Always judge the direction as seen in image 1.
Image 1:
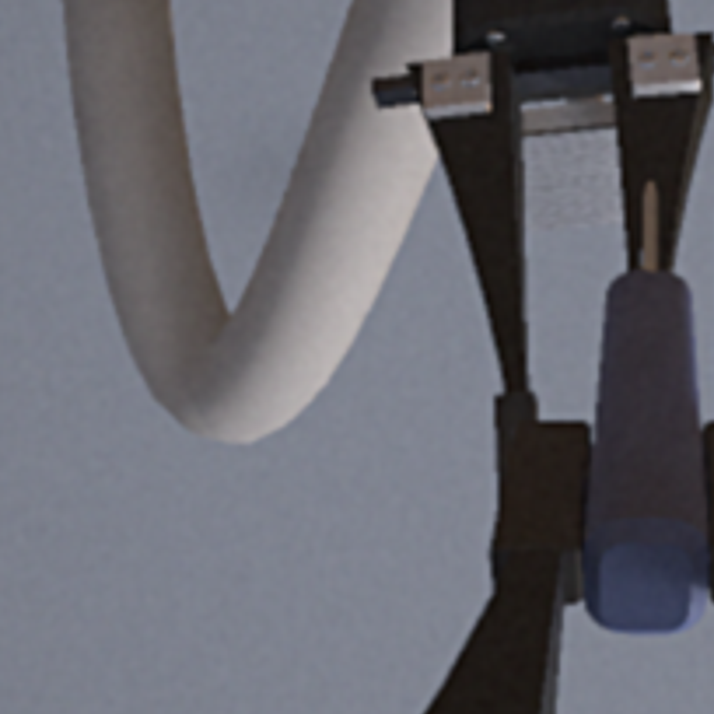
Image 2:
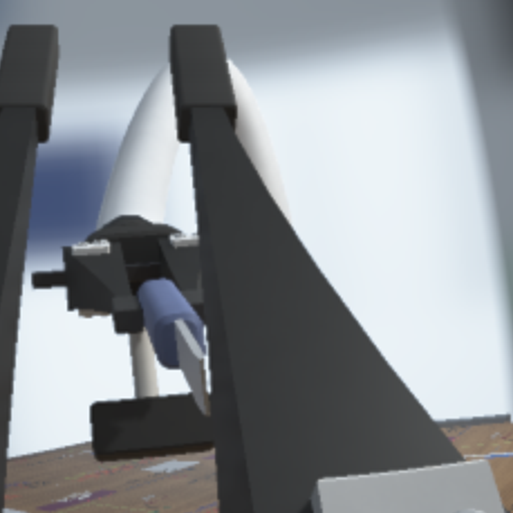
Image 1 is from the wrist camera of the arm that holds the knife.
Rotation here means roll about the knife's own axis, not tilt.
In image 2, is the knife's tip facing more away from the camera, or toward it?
Toward
